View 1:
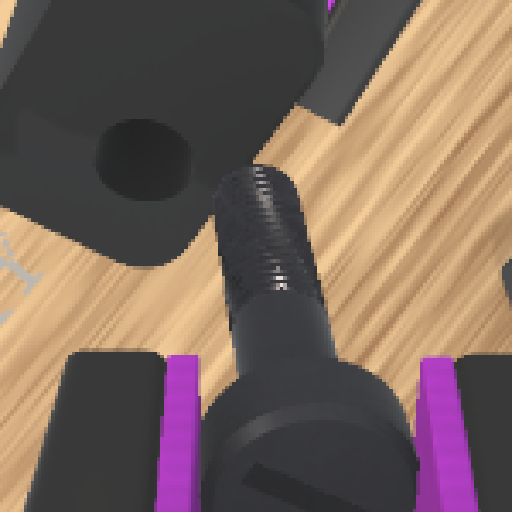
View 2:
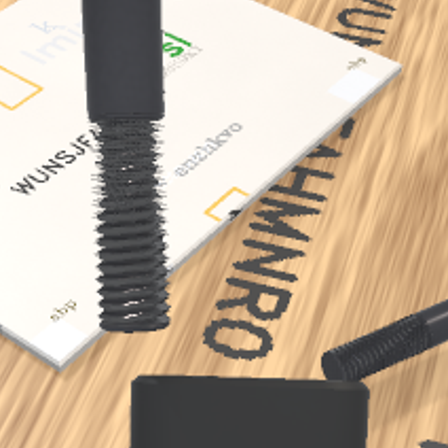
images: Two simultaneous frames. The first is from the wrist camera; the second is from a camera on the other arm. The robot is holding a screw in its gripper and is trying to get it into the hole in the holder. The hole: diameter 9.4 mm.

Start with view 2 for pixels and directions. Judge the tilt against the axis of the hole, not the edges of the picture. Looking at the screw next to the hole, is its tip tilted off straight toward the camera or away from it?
Its tip is tilted off away from the camera.
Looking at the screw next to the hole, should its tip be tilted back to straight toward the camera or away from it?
Its tip should be tilted back toward the camera.
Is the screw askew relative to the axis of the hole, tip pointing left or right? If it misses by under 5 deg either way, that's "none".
none
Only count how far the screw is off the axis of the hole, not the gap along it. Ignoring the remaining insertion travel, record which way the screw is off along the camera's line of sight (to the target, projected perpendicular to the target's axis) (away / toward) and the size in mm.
Toward, 5.0 mm
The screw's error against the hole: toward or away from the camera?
Toward
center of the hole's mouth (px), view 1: (143, 161)
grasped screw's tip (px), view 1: (255, 201)
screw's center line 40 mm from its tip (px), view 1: (310, 484)
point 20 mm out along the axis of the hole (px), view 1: (116, 306)
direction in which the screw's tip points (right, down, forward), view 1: [-0.07, -0.58, 0.82]
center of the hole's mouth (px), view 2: (218, 376)
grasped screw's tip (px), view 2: (135, 326)
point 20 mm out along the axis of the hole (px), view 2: (225, 194)
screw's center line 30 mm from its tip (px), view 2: (122, 17)
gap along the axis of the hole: 5.0 mm
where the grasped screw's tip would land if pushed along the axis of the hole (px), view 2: (133, 374)
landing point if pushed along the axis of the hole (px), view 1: (259, 167)
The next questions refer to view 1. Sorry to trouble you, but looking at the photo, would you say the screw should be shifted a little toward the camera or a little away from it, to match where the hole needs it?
away
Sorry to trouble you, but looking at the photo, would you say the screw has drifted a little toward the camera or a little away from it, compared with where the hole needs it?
toward
